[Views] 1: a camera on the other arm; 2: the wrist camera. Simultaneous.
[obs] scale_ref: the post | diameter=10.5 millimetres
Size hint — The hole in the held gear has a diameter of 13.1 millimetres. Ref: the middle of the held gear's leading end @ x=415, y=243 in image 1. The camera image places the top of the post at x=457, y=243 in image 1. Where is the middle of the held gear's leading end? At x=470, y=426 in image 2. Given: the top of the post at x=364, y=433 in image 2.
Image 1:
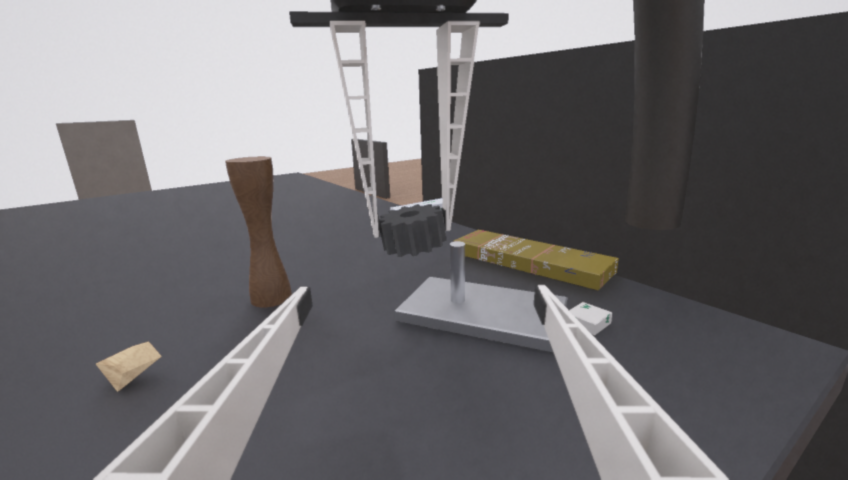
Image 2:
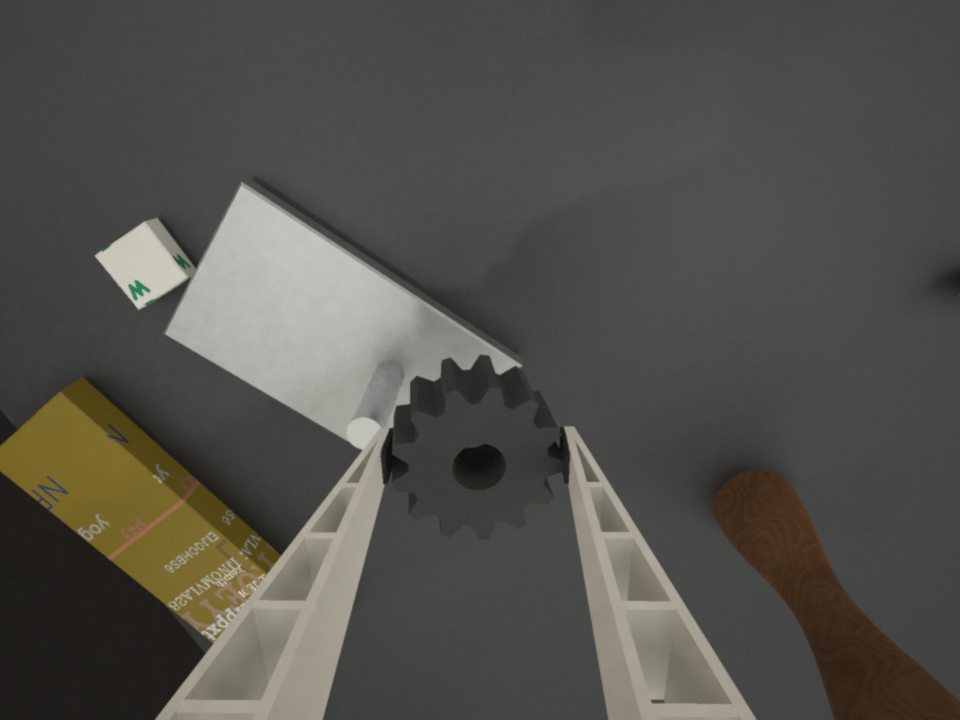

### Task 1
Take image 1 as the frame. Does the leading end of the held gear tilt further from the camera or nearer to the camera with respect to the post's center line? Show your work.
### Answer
If it were straight, the held gear would be seen about 71° from end-on
It's seen about 69° from end-on
Its back end leans 71 - 69 = 2° nearer to the camera, so its leading end points further from the camera
Final answer: further
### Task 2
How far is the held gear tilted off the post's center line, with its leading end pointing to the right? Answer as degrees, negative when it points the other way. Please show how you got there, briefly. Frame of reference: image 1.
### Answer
Leading end at x=415, y=243
20 mm back along its center line: x=410, y=215
If it were straight, that would be at x=414, y=215
The difference has a component of 4.0 px to the left
At about 1.52 px/mm, that's 4.0 / 1.52 = 2.6 mm
Its back end leans asin(2.6 / 20) = 7° that way, so its leading end points to the right
Final answer: 7
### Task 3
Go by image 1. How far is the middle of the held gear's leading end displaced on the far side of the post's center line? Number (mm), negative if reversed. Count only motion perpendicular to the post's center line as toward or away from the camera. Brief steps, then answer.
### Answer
Image 1: leading end at x=415, y=243, post at x=457, y=243
Image 2: leading end at x=470, y=426, post at x=364, y=433
Let g be the gap along the axis, d the offset away from image 1's camera, and s the offset to the right in image 1
s ≈ -29.0 mm
In image 1 it looks 0.3 mm out along the axis: 0.94 g + 0.33 d + 0.02 s = 0.3
In image 2 it looks -12.3 mm out along the axis: 0.52 g + 0.84 d + 0.18 s = -12.3
Solving: g = 5.0 mm, d = -11.5 mm
Final answer: -11.5
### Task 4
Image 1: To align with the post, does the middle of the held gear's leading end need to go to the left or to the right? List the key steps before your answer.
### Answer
Leading end at x=415, y=243, post at x=457, y=243
Gap along the axis ≈ 4.9 mm
Pushed straight on, it lands at x=415, y=250
Its miss has a component of 42.1 px to the left
Scale that way ≈ 1.45 px/mm
Offset = 42.1 / 1.45 = 29.0 mm
Final answer: right
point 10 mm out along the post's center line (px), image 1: x=457, y=230
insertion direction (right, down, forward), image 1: [0.03, 0.95, 0.32]
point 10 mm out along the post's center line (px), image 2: x=357, y=451
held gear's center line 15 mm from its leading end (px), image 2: x=476, y=454
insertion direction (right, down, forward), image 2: [0.03, -0.37, 0.93]
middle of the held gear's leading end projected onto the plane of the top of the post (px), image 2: x=471, y=418
